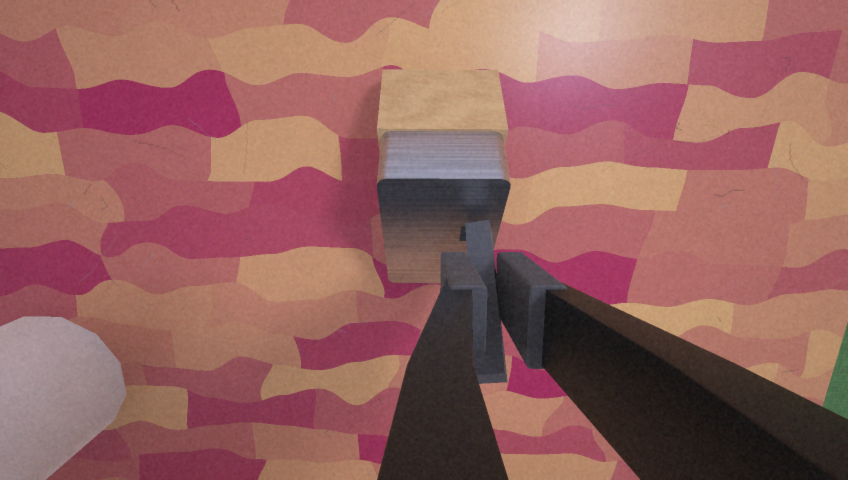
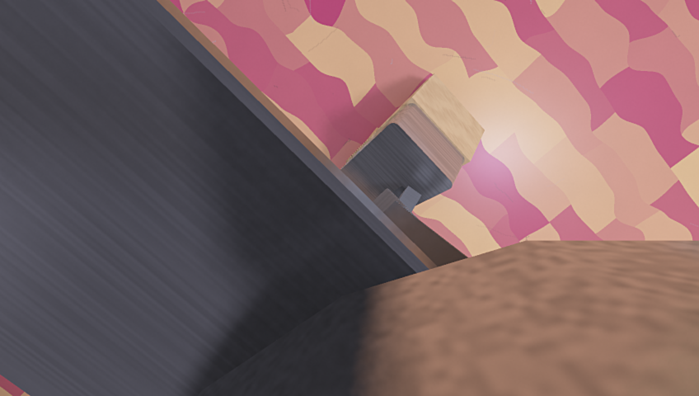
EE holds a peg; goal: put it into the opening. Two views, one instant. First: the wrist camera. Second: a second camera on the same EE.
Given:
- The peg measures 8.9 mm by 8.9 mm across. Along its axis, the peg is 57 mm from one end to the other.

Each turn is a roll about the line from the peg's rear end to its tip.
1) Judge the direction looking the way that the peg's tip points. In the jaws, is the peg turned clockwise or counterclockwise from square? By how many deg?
counterclockwise, 15°

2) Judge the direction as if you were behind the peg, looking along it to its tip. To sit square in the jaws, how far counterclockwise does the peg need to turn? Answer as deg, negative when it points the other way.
-15
